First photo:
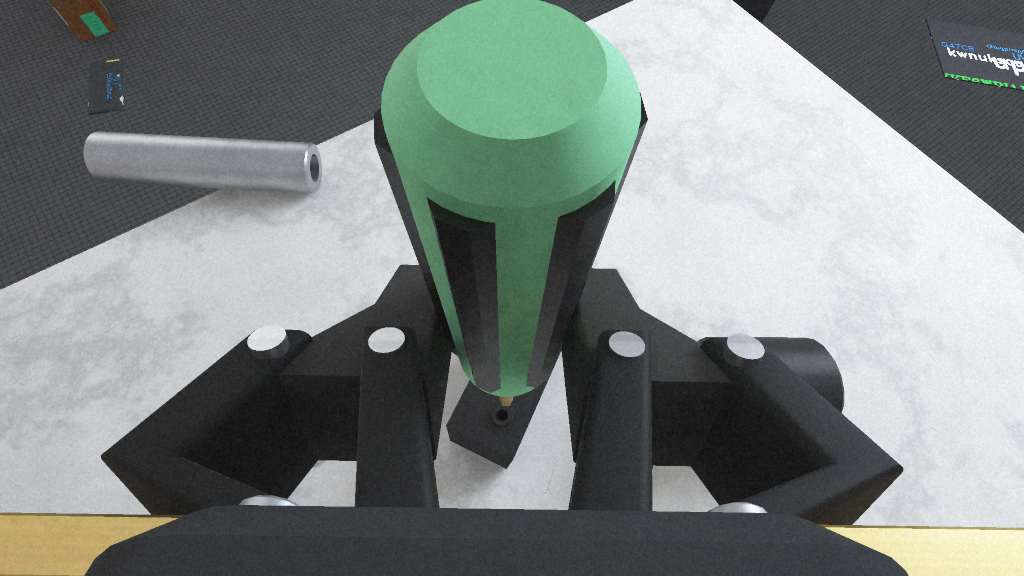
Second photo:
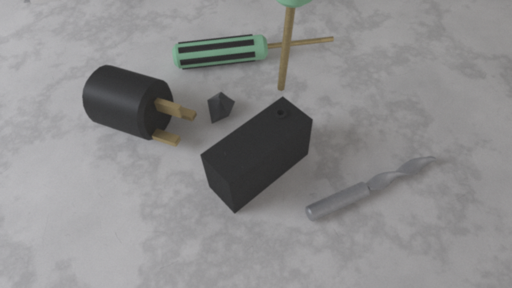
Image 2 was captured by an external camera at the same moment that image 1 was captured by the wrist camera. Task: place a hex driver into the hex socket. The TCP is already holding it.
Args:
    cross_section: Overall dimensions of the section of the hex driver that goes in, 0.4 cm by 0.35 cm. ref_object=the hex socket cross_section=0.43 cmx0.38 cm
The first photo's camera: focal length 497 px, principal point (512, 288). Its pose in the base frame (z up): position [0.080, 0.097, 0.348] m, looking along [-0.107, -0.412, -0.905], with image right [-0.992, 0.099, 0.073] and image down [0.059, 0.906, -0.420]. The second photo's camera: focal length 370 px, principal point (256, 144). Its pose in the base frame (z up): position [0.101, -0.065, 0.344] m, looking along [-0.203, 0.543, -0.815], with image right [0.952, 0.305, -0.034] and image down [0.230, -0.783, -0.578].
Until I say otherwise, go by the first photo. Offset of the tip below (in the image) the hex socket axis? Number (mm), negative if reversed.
-0.7
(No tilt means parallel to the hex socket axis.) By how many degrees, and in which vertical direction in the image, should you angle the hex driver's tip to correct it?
2° down
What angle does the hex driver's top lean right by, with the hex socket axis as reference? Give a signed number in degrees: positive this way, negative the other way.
-3
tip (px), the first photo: (505, 400)
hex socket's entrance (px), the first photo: (502, 415)
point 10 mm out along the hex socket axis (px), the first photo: (503, 409)
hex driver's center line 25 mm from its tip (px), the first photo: (506, 381)
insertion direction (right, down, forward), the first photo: [-0.07, 0.42, 0.90]
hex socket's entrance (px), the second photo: (280, 112)
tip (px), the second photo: (280, 88)
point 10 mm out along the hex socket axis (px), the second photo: (280, 100)
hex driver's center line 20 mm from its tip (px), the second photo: (284, 59)
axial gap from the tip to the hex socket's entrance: 19.8 mm
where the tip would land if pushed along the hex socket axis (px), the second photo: (280, 113)
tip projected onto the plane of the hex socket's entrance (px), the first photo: (502, 413)
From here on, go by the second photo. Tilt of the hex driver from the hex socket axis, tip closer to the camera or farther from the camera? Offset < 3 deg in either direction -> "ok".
ok
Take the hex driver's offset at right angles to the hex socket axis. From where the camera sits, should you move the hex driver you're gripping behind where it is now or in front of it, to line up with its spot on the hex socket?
Behind
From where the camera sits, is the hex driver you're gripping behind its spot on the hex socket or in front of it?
In front
